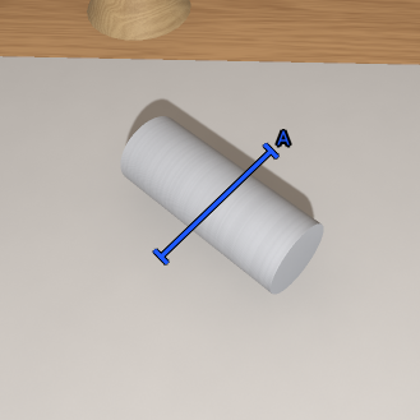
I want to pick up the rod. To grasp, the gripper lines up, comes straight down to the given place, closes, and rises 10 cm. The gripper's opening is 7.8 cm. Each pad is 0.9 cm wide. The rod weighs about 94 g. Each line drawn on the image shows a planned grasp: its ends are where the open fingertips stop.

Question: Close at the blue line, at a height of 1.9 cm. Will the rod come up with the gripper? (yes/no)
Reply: yes
